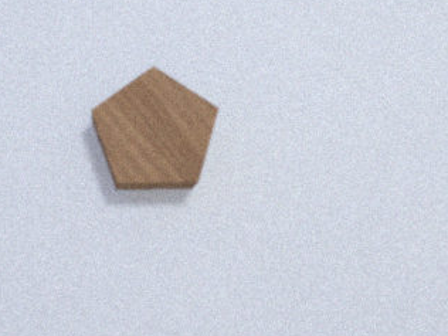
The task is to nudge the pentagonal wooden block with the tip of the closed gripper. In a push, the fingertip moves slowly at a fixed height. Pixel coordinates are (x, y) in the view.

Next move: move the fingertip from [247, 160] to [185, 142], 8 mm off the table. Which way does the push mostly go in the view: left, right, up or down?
left

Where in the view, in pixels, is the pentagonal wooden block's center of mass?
[153, 134]

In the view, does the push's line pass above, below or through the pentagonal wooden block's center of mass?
Through it

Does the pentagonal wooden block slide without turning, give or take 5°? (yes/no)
yes
